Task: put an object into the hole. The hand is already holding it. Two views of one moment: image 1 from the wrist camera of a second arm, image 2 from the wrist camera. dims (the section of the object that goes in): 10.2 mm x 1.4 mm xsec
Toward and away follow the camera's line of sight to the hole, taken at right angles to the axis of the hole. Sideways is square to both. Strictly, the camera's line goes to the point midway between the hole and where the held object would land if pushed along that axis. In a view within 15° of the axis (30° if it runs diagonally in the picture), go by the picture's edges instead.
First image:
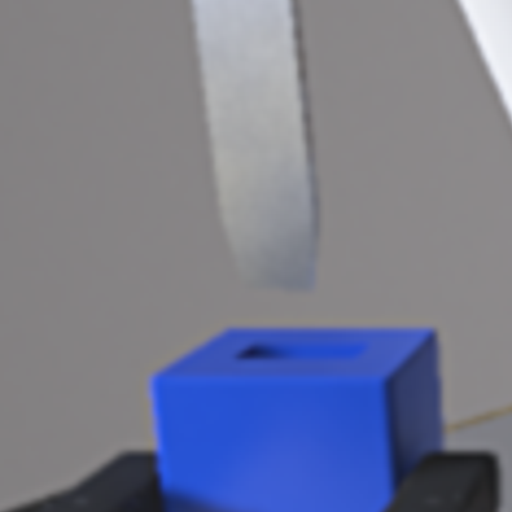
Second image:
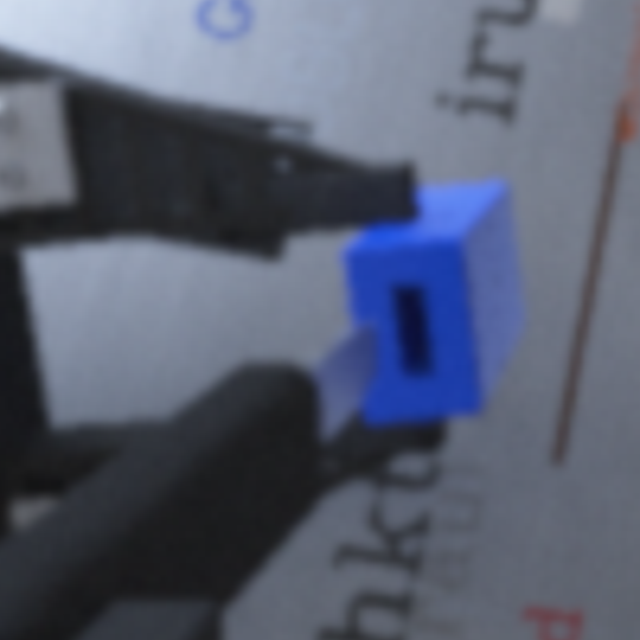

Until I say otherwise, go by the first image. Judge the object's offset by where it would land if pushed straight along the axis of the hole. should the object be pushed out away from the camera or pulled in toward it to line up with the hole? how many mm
pushed out away from the camera, 3 mm

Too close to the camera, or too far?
Too close.

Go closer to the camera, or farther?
Farther.

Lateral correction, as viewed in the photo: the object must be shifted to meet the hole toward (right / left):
Right

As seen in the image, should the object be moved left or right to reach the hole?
Right

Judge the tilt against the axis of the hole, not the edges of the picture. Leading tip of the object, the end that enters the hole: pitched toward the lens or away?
Away

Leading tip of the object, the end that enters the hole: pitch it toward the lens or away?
Toward the lens
